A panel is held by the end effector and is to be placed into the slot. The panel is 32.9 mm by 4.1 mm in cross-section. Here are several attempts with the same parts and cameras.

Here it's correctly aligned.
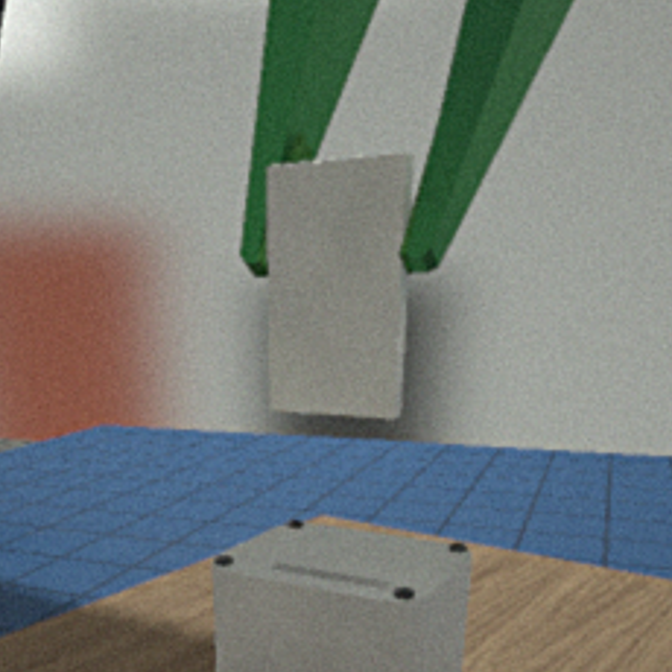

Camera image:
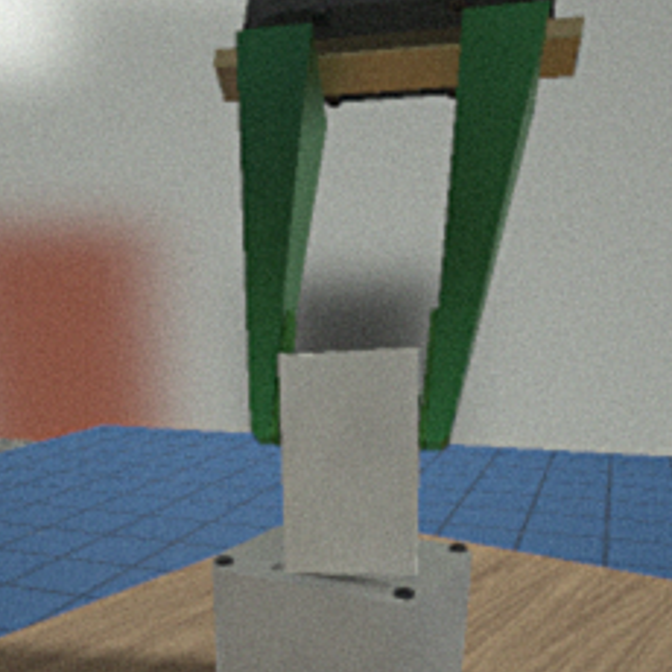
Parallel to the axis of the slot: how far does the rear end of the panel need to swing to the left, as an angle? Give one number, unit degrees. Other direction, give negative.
-2
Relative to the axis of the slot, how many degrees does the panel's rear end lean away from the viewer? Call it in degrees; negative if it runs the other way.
+8
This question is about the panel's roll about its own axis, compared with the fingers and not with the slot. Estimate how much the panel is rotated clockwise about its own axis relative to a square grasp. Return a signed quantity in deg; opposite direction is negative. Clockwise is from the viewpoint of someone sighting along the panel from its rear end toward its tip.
+3
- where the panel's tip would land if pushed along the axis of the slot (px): (349, 584)

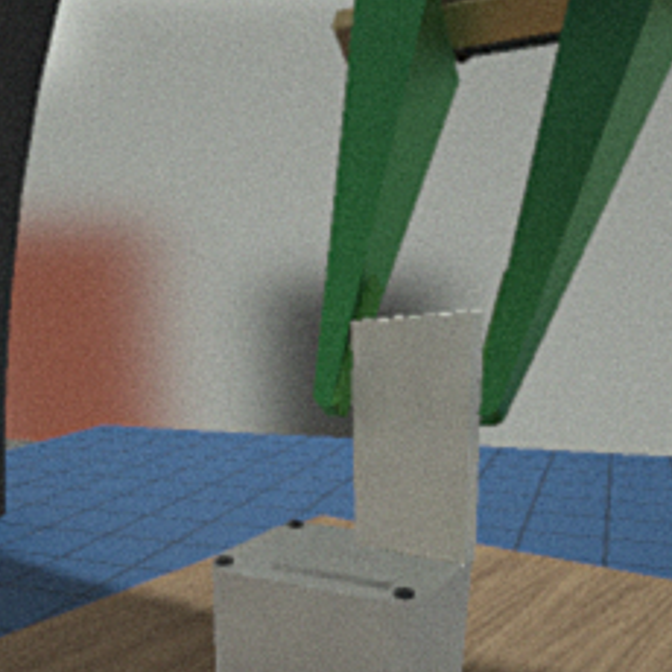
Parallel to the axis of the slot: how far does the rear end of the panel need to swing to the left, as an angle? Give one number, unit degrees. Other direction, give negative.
-3
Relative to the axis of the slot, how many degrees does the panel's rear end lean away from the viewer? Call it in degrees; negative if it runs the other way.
+4
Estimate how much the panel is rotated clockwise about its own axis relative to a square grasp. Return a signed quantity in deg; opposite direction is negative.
+18
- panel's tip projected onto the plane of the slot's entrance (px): (409, 593)

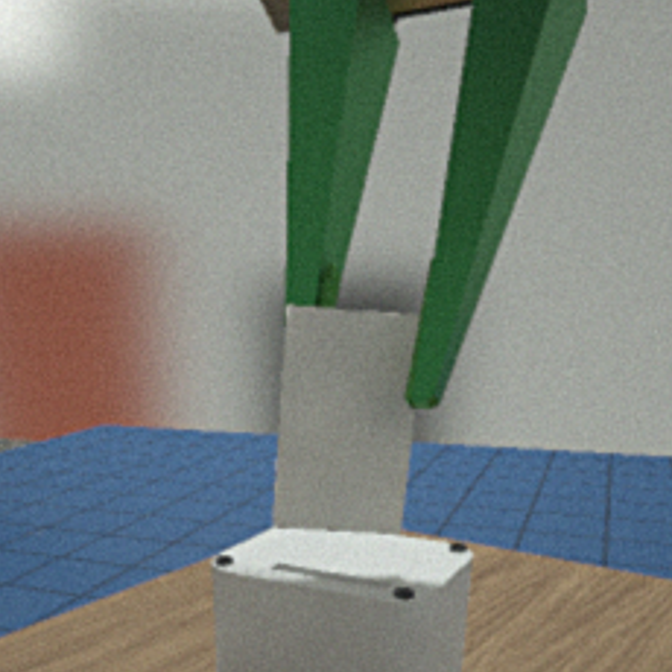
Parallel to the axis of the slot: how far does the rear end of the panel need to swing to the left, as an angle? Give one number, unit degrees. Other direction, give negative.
+4
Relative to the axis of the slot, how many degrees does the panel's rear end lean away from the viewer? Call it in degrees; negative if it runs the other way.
+5
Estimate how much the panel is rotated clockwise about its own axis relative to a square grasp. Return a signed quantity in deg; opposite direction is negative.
-28
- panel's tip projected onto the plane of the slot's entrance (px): (335, 572)

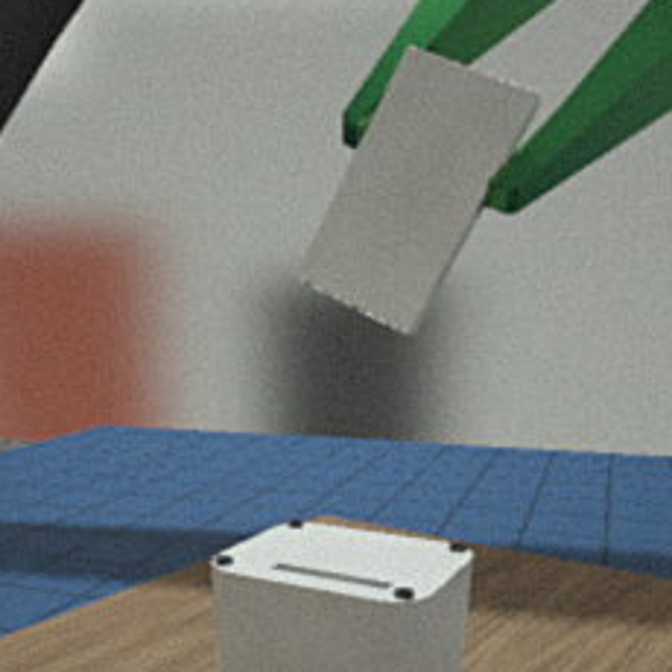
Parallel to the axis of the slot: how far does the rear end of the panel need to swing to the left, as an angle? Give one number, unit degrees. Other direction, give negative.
+28
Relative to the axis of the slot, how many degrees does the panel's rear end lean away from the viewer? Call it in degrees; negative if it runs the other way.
+6
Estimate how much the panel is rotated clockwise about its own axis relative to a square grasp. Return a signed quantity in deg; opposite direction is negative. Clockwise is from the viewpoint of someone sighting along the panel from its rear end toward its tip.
0
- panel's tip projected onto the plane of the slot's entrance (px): (345, 565)

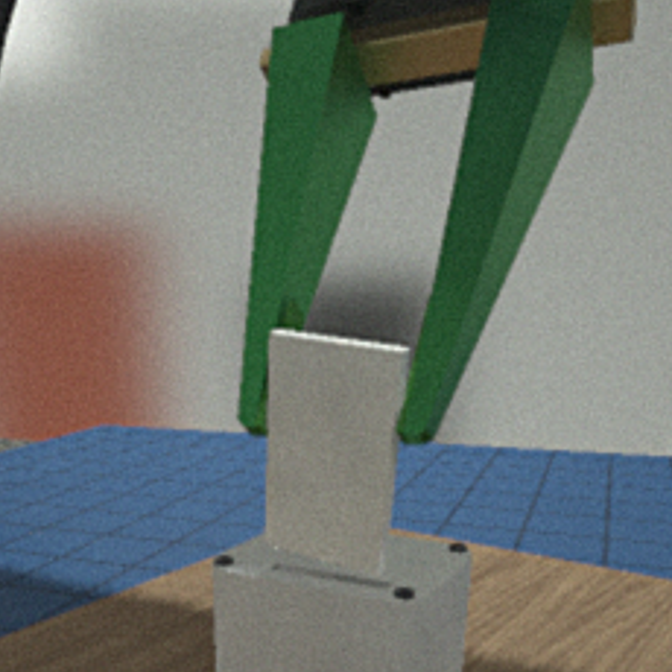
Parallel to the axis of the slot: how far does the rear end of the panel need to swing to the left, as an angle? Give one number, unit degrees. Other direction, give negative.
+3
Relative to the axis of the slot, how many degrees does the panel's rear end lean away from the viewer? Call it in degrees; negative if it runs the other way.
-7
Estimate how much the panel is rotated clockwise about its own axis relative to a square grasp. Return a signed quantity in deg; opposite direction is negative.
+5
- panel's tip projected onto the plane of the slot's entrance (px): (322, 580)

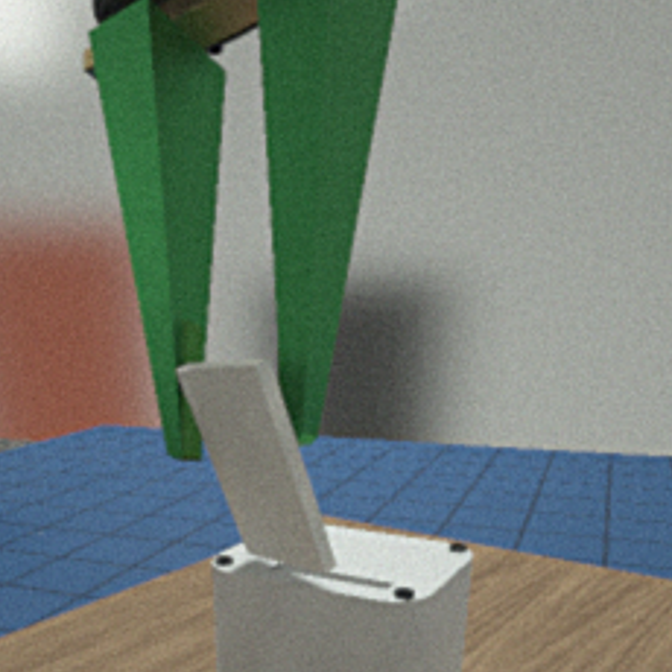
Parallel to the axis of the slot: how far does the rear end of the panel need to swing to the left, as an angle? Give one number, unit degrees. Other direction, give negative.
-18
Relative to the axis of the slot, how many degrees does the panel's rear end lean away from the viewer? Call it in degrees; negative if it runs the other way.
-9
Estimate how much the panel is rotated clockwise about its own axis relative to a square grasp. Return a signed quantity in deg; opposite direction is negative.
+21
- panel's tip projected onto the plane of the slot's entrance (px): (290, 573)

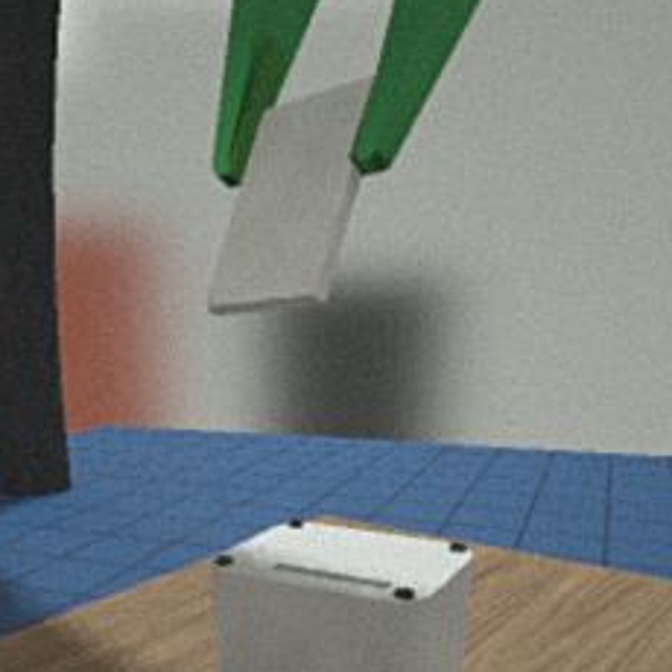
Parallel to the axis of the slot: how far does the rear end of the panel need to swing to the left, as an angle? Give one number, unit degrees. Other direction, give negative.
+16
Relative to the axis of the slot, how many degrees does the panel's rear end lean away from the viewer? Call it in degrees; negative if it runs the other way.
+29
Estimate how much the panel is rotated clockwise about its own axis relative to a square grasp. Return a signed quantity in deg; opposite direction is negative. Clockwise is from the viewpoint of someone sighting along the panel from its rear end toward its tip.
+2
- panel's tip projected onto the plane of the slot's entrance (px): (265, 576)
